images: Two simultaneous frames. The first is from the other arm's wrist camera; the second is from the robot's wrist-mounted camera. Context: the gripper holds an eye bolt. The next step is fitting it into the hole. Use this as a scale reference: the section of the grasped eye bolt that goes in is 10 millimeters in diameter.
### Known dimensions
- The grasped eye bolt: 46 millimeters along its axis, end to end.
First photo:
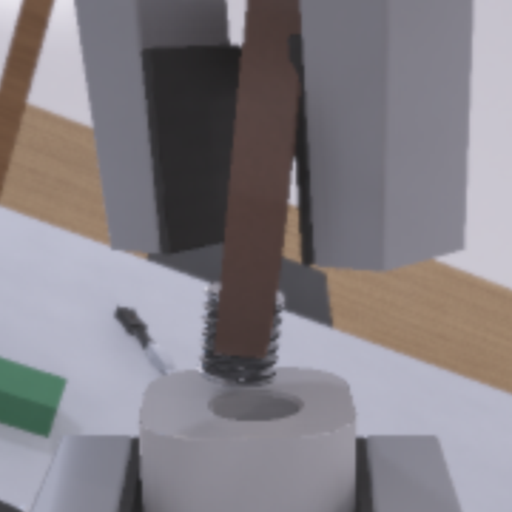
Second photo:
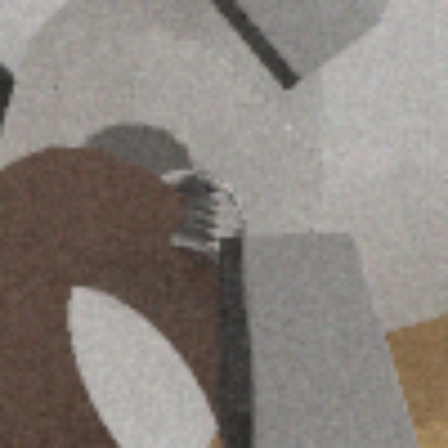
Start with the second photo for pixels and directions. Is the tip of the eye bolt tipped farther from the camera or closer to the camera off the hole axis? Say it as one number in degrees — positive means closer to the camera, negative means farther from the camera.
6
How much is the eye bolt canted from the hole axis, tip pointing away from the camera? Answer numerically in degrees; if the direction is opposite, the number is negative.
-6
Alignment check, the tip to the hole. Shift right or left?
Left
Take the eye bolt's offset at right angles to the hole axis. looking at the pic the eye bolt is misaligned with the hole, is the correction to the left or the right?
to the left
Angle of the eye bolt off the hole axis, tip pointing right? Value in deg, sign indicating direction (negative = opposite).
4
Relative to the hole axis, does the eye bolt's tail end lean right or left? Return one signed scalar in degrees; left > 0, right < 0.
4
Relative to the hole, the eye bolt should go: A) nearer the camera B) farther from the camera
A
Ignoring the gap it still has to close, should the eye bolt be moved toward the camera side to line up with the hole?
Yes
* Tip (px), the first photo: [236, 375]
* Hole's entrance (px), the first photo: [255, 404]
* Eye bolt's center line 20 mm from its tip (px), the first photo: [252, 212]
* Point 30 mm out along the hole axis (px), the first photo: [251, 145]
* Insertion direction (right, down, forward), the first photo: [0.01, 0.93, 0.37]
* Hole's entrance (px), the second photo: [134, 177]
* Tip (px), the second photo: [191, 211]
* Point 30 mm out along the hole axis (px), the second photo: [102, 377]
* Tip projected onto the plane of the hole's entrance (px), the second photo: [192, 199]
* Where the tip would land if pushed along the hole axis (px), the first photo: [236, 391]
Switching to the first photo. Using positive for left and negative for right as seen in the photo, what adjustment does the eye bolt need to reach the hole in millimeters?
-2 mm
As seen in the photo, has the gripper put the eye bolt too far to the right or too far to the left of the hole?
It has put it too far to the left.
